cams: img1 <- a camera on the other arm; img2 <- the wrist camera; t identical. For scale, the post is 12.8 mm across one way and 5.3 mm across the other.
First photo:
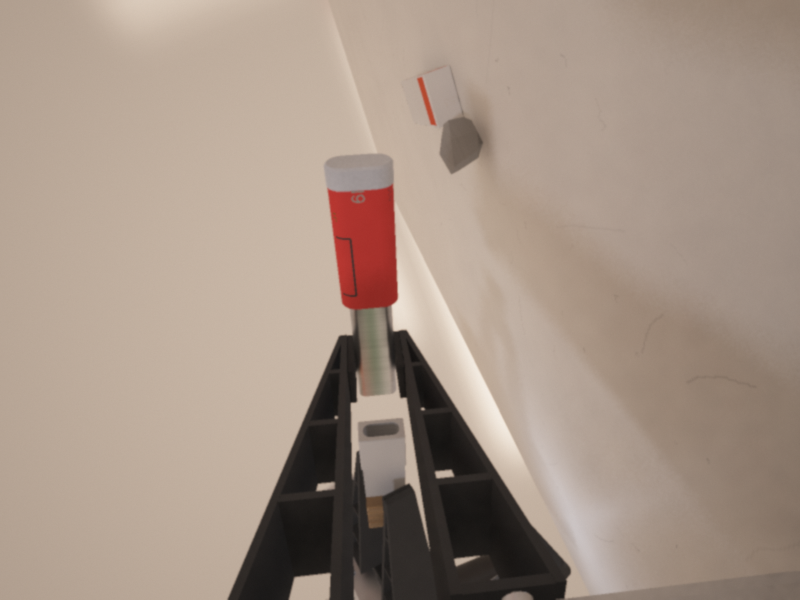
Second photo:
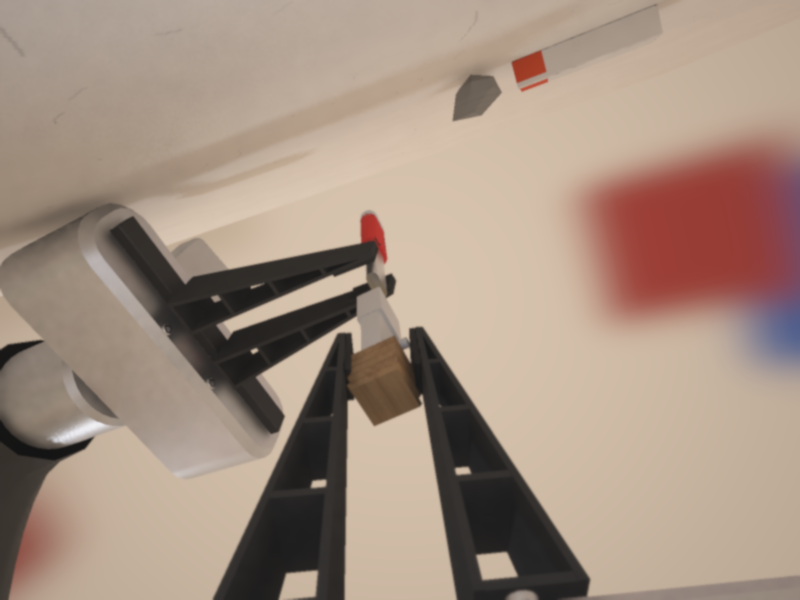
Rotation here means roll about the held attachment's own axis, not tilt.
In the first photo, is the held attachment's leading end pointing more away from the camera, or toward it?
toward

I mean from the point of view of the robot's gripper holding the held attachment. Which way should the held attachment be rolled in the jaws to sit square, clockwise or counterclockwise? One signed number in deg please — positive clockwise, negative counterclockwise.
22.8

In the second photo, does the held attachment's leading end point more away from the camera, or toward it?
away

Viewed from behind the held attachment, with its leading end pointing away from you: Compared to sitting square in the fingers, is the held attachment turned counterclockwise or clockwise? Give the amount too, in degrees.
counterclockwise, 22.8 deg

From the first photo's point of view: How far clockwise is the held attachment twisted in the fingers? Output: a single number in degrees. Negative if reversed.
22.8

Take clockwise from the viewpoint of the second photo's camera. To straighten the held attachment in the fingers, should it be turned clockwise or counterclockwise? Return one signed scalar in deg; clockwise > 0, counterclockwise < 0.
22.8
